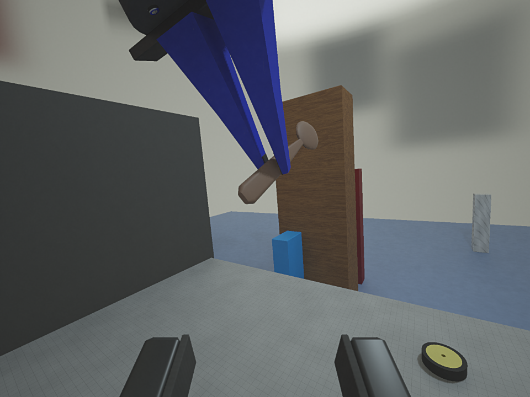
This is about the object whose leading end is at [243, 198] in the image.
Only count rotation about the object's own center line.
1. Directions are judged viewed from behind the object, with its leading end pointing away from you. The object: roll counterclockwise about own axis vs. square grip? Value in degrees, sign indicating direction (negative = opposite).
-17
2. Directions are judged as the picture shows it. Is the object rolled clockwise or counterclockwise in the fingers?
counterclockwise
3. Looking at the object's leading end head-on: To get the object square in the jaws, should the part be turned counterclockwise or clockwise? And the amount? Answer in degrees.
17° clockwise
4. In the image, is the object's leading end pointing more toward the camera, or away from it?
toward
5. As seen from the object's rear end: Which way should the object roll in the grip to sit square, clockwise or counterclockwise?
counterclockwise
